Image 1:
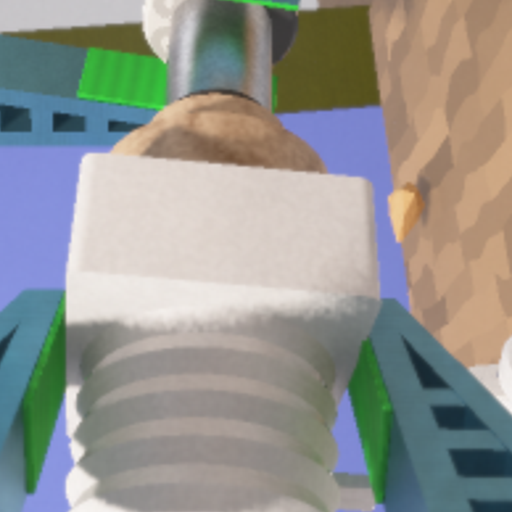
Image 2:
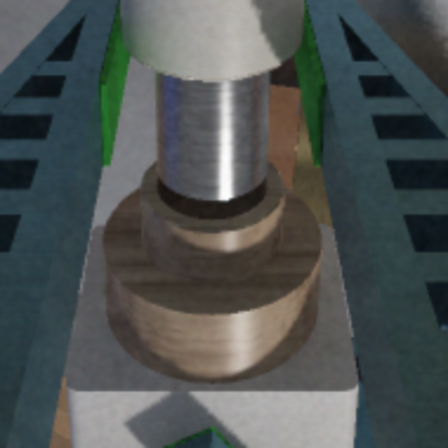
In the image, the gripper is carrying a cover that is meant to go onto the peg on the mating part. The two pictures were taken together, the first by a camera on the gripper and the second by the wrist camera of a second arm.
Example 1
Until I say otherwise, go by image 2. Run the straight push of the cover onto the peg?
Yes. It's lined up and straight, so slide it straight on.
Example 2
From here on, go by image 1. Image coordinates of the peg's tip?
(217,127)
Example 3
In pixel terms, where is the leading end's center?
(216,144)
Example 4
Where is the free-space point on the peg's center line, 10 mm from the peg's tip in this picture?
(215,185)
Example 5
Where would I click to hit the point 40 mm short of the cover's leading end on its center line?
(206,415)
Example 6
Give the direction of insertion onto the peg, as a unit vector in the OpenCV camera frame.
[0.03, -0.82, 0.57]
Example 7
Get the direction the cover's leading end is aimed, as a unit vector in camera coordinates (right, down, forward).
[0.03, -0.82, 0.58]
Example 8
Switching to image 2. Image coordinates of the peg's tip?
(212,164)
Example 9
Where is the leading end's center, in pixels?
(212,183)
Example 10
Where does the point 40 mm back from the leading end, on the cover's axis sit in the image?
(212,405)
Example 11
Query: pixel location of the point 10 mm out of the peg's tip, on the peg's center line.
(212,226)
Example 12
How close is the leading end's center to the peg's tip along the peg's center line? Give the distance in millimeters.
2.9 mm
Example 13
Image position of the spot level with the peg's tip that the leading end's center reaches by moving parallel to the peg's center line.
(212,165)
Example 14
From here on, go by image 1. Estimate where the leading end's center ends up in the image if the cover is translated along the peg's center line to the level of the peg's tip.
(217,127)
